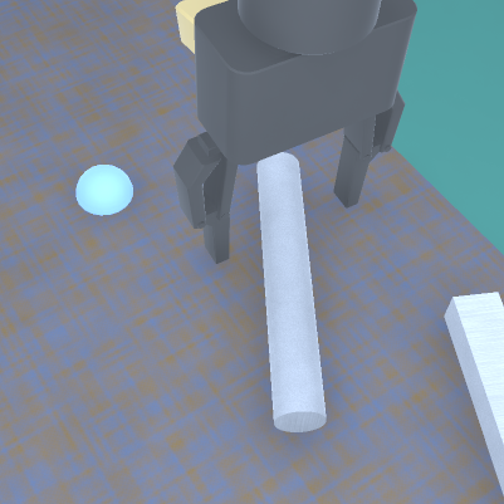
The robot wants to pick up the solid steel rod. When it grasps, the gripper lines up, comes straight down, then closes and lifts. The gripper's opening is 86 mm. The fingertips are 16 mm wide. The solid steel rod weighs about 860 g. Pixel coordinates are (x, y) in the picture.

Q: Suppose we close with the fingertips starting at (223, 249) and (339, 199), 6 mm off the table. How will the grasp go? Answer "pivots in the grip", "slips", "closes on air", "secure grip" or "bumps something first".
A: pivots in the grip
